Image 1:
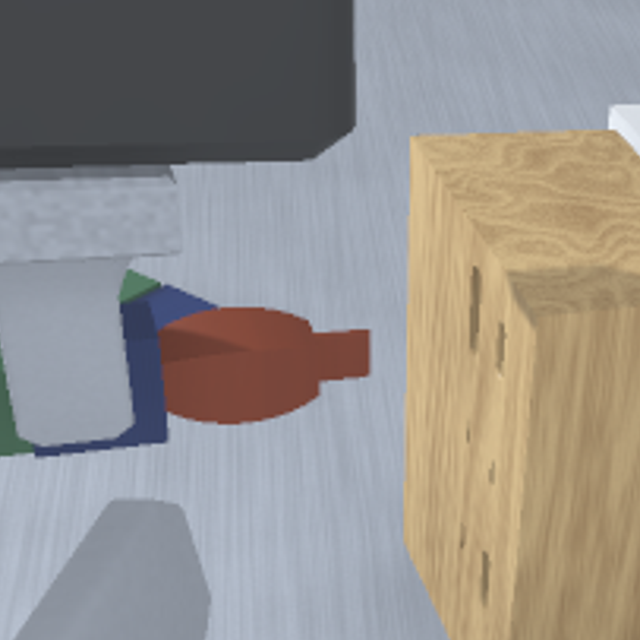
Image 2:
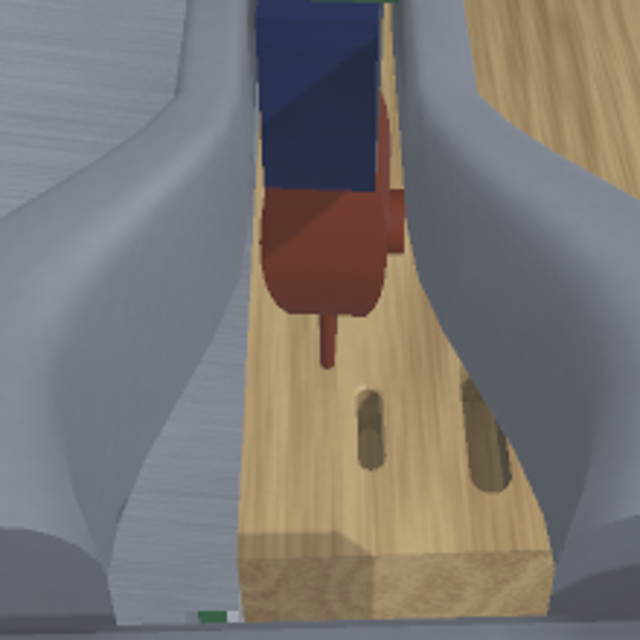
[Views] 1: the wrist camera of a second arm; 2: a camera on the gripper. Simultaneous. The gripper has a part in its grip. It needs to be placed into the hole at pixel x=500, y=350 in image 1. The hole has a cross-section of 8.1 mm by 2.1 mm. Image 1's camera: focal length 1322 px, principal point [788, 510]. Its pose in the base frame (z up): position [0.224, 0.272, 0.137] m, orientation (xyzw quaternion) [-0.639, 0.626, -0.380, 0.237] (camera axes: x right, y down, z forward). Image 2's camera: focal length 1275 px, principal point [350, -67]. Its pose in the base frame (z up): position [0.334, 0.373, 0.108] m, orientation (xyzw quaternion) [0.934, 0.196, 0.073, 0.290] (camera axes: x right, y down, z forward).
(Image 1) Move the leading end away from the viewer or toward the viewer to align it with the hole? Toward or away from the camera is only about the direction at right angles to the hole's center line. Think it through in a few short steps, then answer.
Image 1: leading end at [369, 352], hole at [500, 350]
Image 2: leading end at [329, 332], hole at [369, 425]
Let g be the gap along the axis, d the offset away from image 1's camera, and s the offset downward in image 1
s ≈ -1.6 mm
In image 1 it looks 15.9 mm out along the axis: 0.95 g + 0.31 d = 15.9
In image 2 it looks -3.0 mm across the axis (right is positive): 0.82 d - 0.57 s = -3.0
Solving: g = 18.3 mm, d = -4.8 mm
Answer: away

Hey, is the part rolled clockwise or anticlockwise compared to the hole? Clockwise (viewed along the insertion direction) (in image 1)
clockwise

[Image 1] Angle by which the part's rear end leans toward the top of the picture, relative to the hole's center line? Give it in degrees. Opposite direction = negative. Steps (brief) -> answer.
Leading end at [369, 352]
30 mm back along its center line: [100, 378]
If it were straight, that would be at [101, 382]
The difference has a component of 4.0 px toward the top of the picture
At about 8.99 px/mm, that's 4.0 / 8.99 = 0.4 mm
Its rear end leans asin(0.4 / 30) = 1° that way, so its leading end points toward the bottom of the picture
Answer: +1
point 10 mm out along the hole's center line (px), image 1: [426, 359]
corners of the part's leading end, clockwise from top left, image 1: [368, 327], [371, 332], [369, 377], [367, 372]
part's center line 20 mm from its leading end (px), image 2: [327, 150]
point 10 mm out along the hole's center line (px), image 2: [367, 355]
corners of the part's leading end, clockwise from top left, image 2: [325, 297], [339, 297], [334, 370], [319, 370]
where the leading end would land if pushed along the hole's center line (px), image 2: [335, 467]
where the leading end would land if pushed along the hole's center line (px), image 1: [510, 337]

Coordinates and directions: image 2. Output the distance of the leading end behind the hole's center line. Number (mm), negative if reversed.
-4.0

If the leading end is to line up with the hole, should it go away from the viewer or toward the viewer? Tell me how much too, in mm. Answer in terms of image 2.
away, 4.0 mm
